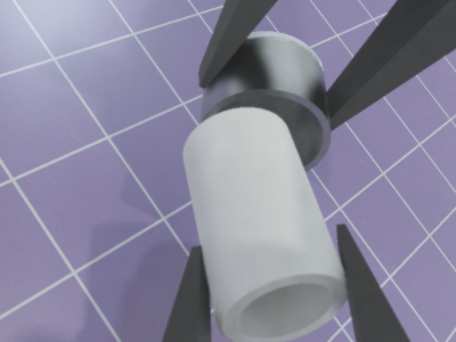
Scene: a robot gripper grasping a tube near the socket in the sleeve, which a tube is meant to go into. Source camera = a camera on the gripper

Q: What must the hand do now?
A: Tilt the tube's rear end 14° to the left, pivoting on its tip. Shift the tube 7.7 mm to the right and 7.8 mm away from the viewer. Then push it straight in.
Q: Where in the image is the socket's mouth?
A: [265, 139]
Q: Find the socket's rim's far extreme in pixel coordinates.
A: [263, 177]
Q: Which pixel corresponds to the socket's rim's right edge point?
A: [323, 140]
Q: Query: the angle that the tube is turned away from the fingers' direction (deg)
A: 10
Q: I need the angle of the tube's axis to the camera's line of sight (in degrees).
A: 47
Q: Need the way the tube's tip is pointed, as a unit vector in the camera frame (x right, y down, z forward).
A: [-0.28, -0.67, 0.68]
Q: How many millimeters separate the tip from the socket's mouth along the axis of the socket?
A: 11.4 mm
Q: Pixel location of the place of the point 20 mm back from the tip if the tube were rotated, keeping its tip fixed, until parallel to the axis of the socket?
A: [234, 207]
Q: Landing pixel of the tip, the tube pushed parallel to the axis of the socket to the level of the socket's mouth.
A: [238, 119]
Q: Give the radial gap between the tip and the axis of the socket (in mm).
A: 11.0
